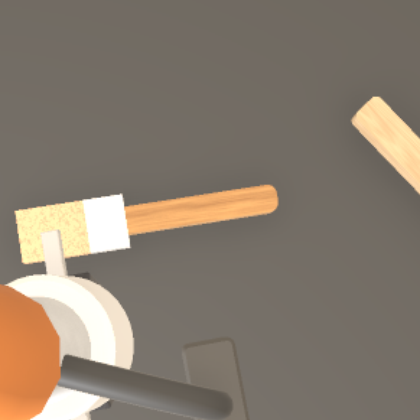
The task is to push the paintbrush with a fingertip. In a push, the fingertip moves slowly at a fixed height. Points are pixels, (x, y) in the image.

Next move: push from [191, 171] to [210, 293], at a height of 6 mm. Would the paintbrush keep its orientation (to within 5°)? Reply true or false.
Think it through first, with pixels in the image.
In the image, it goes mostly down.
The center of mass is at [130, 220].
The push's line passes right of the center of mass.
Pushing down, right of the center of mass, turns it clockwise.
Answer: false
